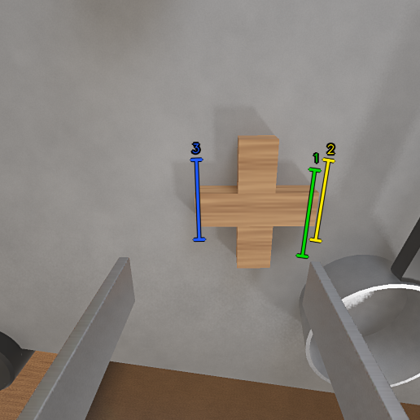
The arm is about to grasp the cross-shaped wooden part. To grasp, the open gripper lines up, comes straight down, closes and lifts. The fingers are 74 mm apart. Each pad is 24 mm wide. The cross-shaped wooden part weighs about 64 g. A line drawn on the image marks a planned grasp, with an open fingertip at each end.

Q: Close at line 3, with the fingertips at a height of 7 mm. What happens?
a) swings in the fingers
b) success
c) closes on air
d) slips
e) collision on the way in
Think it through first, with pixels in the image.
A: Open fingertips: (199, 239) and (196, 159)
Way in: clear.
The fingers overlap it by 12 mm from their tips.
Width at the pads: 29 mm
Once gripped, the pads press on it head-on.
Weight: about 64 g
Center of mass: (254, 205), 45 mm horizontally from the middle of where it's gripped
The pads can hold that.
Answer: b
